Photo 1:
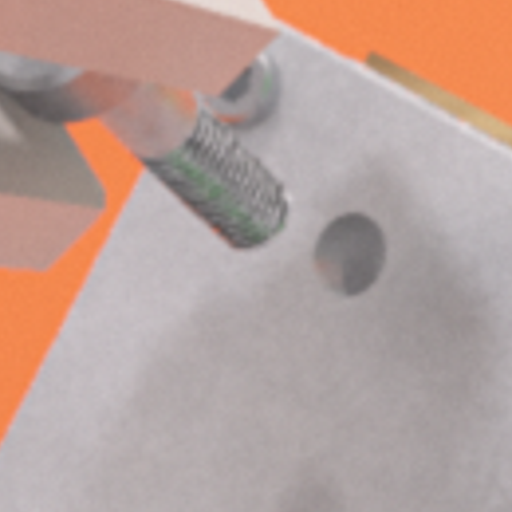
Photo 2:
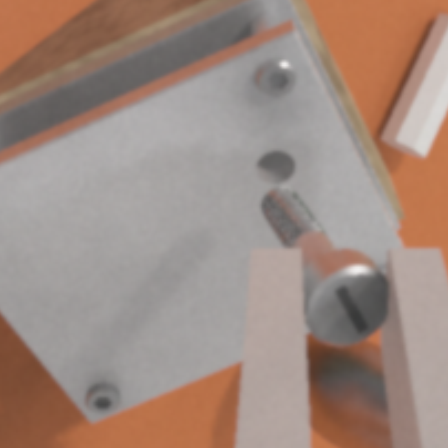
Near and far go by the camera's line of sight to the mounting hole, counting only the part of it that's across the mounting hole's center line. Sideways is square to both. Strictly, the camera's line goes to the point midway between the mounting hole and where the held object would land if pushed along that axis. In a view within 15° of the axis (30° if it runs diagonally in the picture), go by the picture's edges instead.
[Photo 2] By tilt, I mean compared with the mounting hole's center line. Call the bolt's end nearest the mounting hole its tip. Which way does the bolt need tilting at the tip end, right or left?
Right
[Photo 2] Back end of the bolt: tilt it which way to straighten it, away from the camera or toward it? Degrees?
Away from the camera, 6°
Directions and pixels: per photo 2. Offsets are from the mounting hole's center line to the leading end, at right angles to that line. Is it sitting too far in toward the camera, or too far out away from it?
Too far in toward the camera
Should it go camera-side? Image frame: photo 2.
No.
